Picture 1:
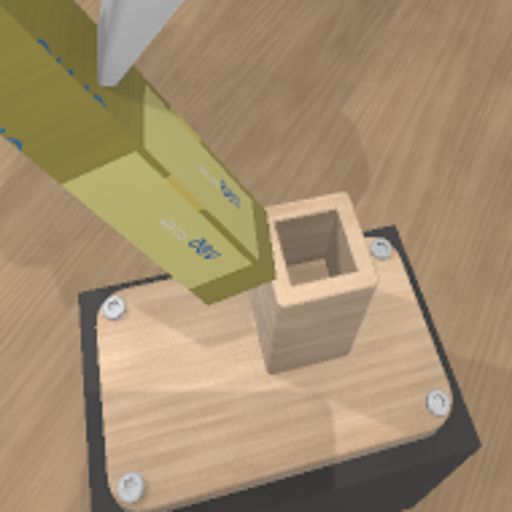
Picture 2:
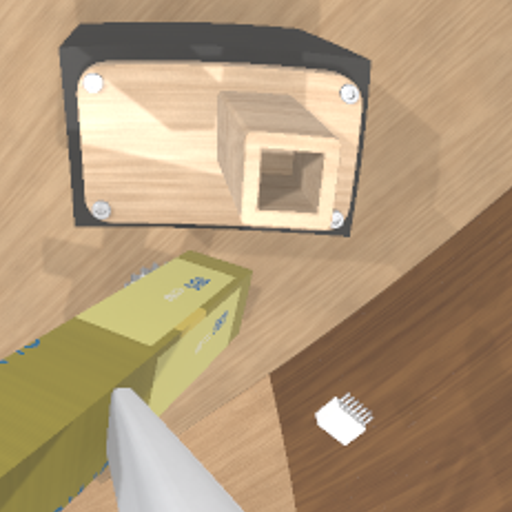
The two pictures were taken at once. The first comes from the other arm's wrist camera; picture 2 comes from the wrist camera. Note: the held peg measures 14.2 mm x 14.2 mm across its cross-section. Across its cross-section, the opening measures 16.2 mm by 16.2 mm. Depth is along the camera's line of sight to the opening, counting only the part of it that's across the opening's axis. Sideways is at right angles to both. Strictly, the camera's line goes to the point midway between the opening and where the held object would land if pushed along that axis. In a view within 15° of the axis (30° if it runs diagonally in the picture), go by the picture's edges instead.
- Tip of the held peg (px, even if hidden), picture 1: (240, 259)
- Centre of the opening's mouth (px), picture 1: (315, 245)
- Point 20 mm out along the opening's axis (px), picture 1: (325, 204)
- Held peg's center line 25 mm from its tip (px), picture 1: (171, 192)
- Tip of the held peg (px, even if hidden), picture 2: (216, 290)
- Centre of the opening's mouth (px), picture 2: (291, 182)
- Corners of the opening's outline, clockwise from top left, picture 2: (262, 149), (325, 154), (318, 214), (258, 210)
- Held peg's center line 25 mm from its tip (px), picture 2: (165, 330)
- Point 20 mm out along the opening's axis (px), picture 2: (312, 215)
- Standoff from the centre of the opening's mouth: 31.7 mm
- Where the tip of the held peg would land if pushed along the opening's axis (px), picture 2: (202, 226)
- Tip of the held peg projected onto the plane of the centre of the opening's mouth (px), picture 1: (236, 321)
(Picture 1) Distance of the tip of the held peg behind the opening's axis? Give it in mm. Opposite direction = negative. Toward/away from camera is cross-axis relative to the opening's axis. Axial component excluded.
-21.0
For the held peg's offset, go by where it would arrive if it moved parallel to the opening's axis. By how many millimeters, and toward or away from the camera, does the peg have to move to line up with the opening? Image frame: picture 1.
21.0 mm away from the camera.
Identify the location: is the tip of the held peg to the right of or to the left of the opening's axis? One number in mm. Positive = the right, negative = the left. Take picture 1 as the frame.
-15.3
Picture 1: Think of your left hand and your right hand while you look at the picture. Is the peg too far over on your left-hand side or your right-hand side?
It's too far over on the left-hand side.
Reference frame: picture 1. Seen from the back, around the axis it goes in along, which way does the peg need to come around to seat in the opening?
Counterclockwise
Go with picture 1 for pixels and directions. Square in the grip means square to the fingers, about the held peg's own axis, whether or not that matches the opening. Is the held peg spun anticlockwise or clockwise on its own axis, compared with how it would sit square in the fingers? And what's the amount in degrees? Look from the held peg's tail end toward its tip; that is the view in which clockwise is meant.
6° clockwise
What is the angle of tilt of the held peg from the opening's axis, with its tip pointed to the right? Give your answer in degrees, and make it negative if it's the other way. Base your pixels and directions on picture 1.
30
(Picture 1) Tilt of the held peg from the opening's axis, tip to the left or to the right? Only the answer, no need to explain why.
Right
